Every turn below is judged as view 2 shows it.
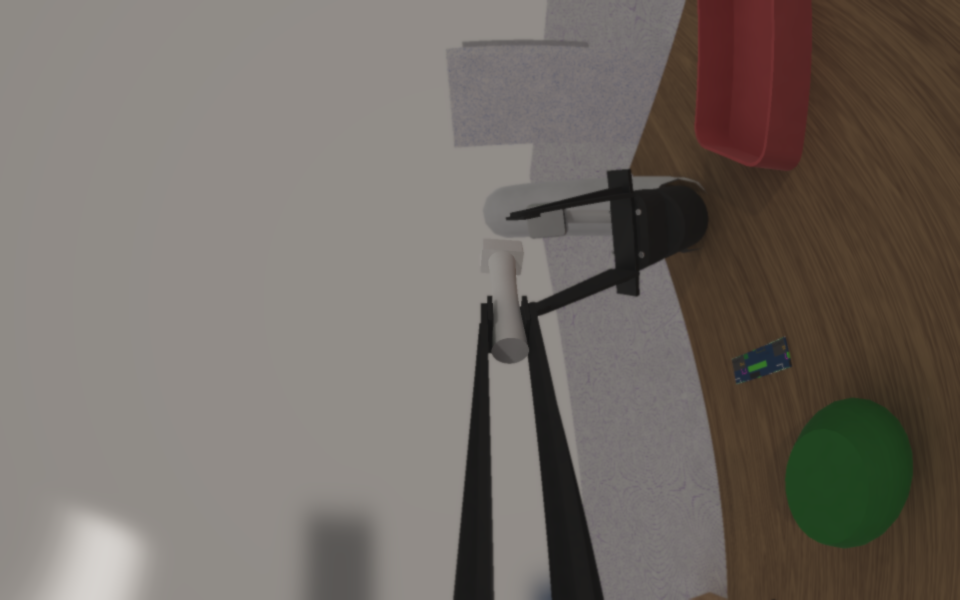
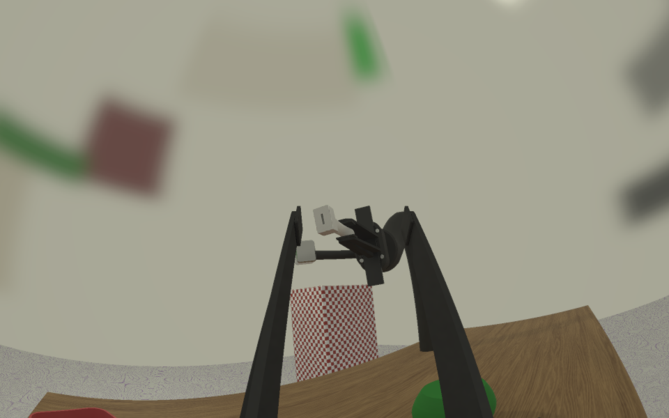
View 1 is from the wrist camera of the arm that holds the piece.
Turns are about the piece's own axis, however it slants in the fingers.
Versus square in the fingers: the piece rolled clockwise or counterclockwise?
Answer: Counterclockwise
